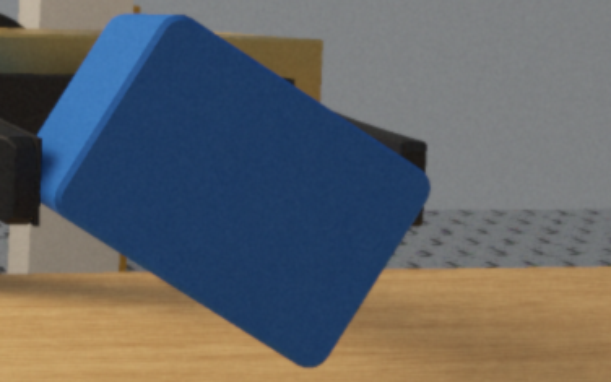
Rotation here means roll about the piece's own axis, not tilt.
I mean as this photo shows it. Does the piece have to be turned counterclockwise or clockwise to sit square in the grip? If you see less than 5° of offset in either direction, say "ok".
counterclockwise
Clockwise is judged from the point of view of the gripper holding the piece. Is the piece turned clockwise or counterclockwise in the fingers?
counterclockwise
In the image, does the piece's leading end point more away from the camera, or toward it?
toward
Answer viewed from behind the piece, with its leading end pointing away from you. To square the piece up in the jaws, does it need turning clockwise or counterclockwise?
clockwise
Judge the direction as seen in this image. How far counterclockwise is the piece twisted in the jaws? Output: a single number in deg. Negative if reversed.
-31
